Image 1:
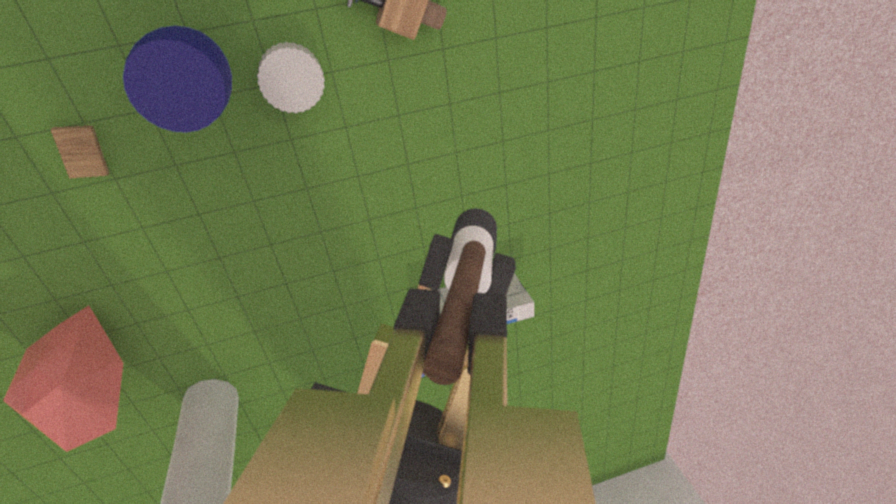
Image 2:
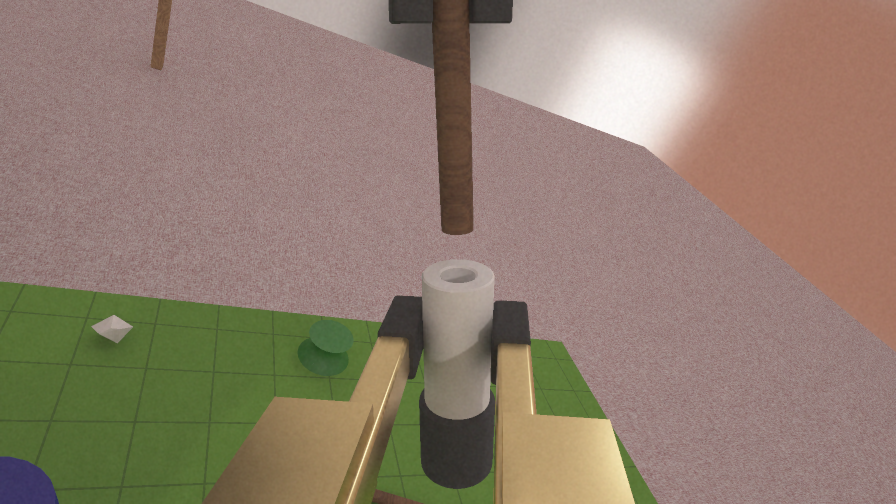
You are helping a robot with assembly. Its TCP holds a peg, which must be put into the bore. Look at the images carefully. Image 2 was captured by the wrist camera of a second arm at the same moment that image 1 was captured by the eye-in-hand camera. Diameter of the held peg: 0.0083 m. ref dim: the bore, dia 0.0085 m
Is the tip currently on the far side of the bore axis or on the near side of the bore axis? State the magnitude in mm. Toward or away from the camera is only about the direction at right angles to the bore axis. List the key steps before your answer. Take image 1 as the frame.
Image 1: tip at x=474, y=251, bore at x=467, y=278
Image 2: tip at x=457, y=229, bore at x=458, y=273
Let g be the gap along the axis, d the offset away from image 1's camera, and s the offset to the right in image 1
s ≈ 0.8 mm
In image 1 it looks -9.6 mm out along the axis: 0.41 g + 0.91 d = -9.6
In image 2 it looks 11.4 mm out along the axis: 0.9 g - 0.44 d + 0.03 s = 11.4
Solving: g = 6.1 mm, d = -13.3 mm
So: near side, 13.3 mm
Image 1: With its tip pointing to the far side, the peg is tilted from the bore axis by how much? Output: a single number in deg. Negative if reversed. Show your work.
If it were straight, the peg would be seen about 21° from end-on
It's seen about 20° from end-on
Its tail end leans 21 - 20 = 1° to the near side, so its tip points to the far side
So: +1
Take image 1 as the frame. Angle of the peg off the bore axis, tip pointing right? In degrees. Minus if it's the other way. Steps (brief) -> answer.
Tip at x=474, y=251
50 mm back along its center line: x=456, y=316
If it were straight, that would be at x=463, y=321
The difference has a component of 7.1 px left
At about 3.9 px/mm, that's 7.1 / 3.9 = 1.8 mm
Its tail end leans asin(1.8 / 50) = 2° that way, so its tip points right
So: +2
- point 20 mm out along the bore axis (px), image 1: x=463, y=303
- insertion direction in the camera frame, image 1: [0.10, -0.36, 0.93]
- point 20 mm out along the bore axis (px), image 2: x=458, y=192
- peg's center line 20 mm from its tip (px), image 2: x=454, y=151
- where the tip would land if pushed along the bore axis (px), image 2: x=457, y=251
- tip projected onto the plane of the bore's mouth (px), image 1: x=474, y=245
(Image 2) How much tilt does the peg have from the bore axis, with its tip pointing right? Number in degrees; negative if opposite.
+2
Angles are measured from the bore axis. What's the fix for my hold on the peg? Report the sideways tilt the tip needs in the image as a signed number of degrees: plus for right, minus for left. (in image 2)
-2°
